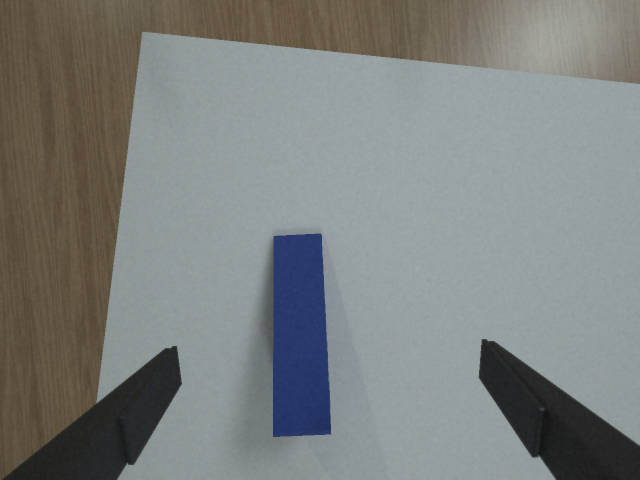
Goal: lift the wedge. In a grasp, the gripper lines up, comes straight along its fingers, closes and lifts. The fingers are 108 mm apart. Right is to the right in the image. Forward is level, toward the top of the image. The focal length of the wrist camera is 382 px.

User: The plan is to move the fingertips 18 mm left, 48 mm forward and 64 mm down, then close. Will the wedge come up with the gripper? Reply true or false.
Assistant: false

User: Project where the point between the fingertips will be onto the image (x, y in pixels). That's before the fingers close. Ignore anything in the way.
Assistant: (294, 235)

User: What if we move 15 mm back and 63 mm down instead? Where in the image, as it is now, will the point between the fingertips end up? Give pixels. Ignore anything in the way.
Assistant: (328, 353)

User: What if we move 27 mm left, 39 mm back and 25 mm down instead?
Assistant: (266, 435)
